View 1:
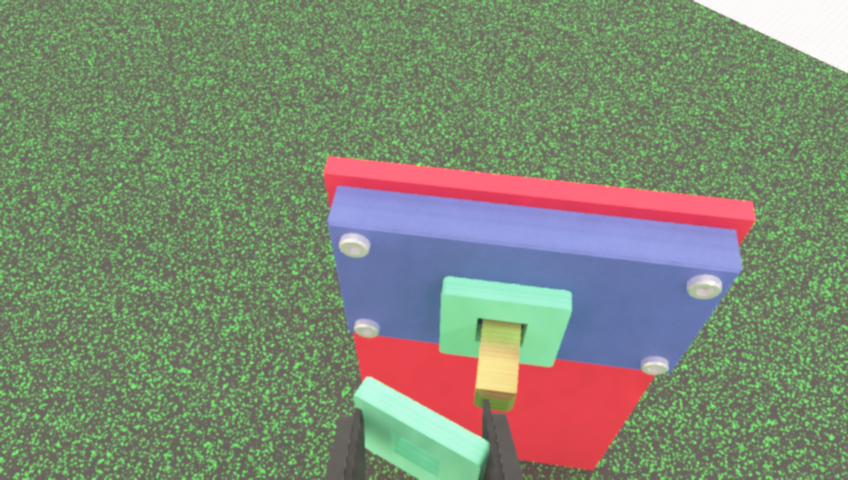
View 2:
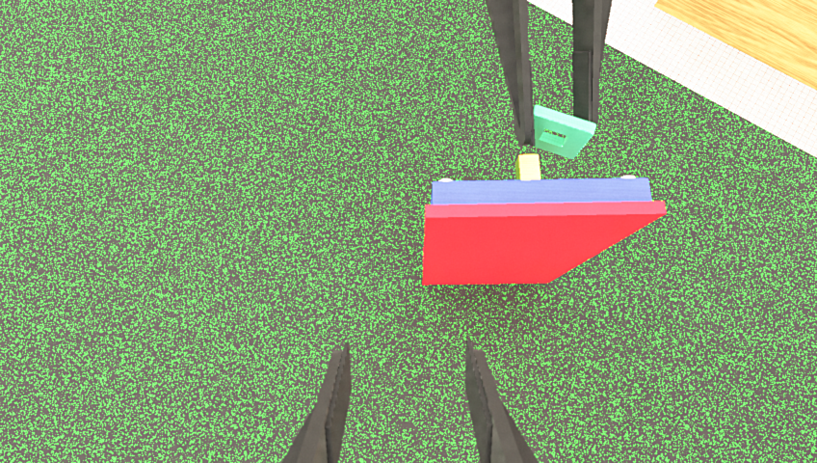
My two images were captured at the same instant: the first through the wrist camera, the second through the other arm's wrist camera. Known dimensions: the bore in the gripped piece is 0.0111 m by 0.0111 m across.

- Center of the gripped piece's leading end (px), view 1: (426, 435)
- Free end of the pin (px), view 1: (494, 404)
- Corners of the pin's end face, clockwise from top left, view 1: (481, 397), (509, 400), (506, 411), (479, 407)
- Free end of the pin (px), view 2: (526, 156)
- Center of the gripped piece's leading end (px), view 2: (553, 138)
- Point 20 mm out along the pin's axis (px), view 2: (522, 116)
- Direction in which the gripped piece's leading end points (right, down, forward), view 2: [-0.36, 0.91, -0.22]
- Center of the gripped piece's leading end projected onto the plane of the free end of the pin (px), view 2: (555, 155)
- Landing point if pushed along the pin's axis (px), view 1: (432, 395)
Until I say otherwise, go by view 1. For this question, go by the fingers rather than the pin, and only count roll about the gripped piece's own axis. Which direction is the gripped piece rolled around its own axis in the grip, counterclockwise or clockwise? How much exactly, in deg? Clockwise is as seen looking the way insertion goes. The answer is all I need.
Clockwise, 1°
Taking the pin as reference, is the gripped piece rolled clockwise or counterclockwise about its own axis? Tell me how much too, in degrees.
0°
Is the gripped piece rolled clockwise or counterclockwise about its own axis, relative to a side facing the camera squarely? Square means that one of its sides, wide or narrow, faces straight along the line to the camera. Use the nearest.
Counterclockwise
